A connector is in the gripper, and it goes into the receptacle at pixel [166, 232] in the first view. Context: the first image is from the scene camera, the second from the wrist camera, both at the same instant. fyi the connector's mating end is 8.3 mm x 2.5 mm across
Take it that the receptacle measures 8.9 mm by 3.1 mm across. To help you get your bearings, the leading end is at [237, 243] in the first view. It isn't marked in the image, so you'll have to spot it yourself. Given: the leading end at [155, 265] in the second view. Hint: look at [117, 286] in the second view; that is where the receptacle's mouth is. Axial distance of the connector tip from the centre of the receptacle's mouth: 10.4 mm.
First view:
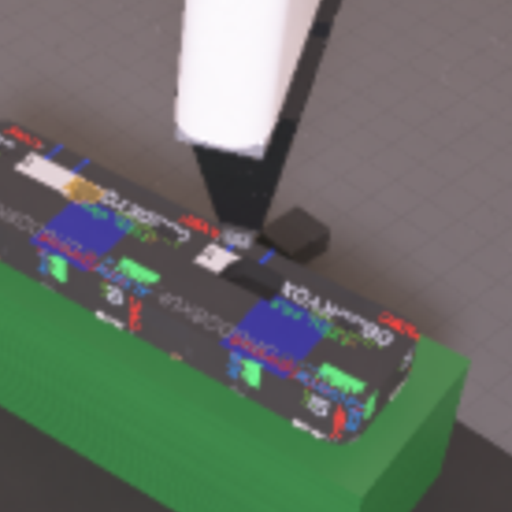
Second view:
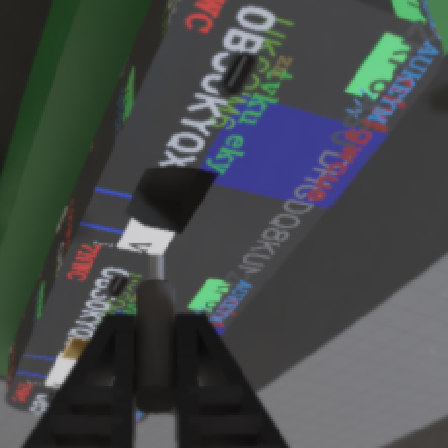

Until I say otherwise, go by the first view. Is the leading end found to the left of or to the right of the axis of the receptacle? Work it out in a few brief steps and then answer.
Leading end at [237, 243], receptacle at [166, 232]
Gap along the axis ≈ 10.4 mm
Pushed straight in, it lands at [234, 267]
Its miss has a component of 70.9 px right
Scale that way ≈ 3.19 px/mm
Offset = 70.9 / 3.19 = 22.2 mm
=> right
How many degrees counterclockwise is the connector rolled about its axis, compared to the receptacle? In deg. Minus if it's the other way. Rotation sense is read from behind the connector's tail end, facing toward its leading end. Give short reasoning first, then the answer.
Across its leading end, its midline runs from [224, 240] to [250, 246]
Matched to the receptacle, that would run from [225, 237] to [248, 249]
So it's rolled about 19° counterclockwise
=> 19
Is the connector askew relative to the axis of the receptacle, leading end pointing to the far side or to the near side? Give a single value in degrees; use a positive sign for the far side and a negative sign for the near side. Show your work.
If it were straight, the connector would be seen about 47° from end-on
It's seen about 47° from end-on
Its tail end leans 47 - 47 = 0°
=> 0
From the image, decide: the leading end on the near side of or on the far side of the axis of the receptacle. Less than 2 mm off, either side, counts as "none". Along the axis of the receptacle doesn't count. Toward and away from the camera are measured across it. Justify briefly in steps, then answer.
The first view: leading end at [237, 243], receptacle at [166, 232]
The second view: leading end at [155, 265], receptacle at [117, 286]
Let g be the gap along the axis, d the offset away from the first view's camera, and s the offset to the right in the first view
s ≈ 22.3 mm
In the first view it looks -1.5 mm out along the axis: 0.73 g + 0.68 d - 0.02 s = -1.5
In the second view it looks 7.0 mm across the axis (right is positive): -0.97 d - 0.24 s = 7.0
Solving: g = 10.4 mm, d = -12.7 mm
=> near side
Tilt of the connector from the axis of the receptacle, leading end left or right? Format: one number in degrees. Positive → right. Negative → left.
0
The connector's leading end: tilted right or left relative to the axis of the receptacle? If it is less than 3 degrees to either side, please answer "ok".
ok
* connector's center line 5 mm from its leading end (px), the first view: [238, 231]
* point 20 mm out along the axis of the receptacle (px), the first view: [170, 185]
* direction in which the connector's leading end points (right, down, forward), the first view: [0.02, 0.73, 0.68]
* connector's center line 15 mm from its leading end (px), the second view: [155, 336]
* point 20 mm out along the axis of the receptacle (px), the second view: [114, 368]
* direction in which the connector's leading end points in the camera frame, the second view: [0.00, -0.78, 0.63]
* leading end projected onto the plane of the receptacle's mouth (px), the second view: [155, 220]
